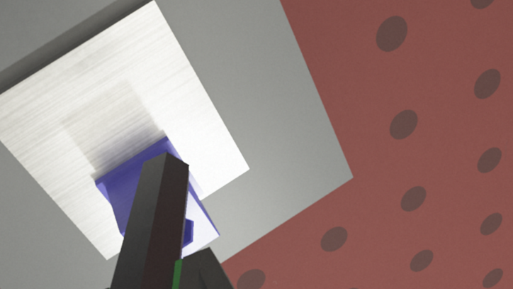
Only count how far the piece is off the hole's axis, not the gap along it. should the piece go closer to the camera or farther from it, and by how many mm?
farther from the camera, 25.7 mm
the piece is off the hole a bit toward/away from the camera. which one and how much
toward, 25.7 mm
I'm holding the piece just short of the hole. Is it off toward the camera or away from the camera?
It's off toward the camera.
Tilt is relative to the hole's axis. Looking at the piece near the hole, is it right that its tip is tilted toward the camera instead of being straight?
No
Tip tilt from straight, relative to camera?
7° away from the camera.
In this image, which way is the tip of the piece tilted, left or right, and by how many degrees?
Right, 18 degrees
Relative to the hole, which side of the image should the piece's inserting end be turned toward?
Left
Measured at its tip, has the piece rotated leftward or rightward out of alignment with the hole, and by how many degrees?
Rightward, 18°
